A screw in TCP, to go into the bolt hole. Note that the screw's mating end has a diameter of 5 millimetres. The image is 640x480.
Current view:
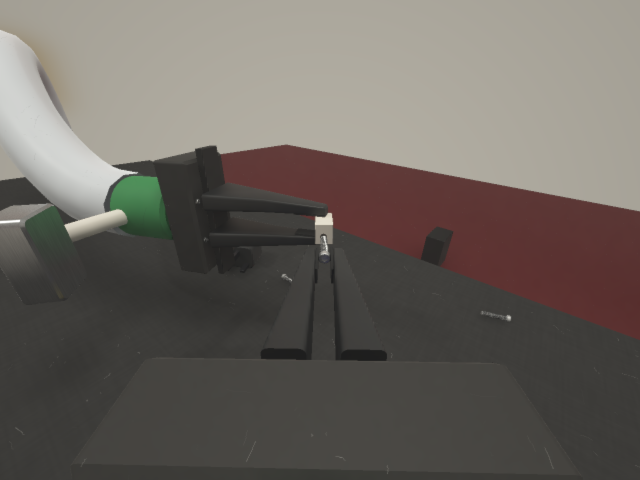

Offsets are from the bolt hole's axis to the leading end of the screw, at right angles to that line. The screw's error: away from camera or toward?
Toward the camera.
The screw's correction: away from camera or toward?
Away from the camera.
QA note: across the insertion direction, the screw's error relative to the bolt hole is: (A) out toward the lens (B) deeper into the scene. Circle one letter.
A
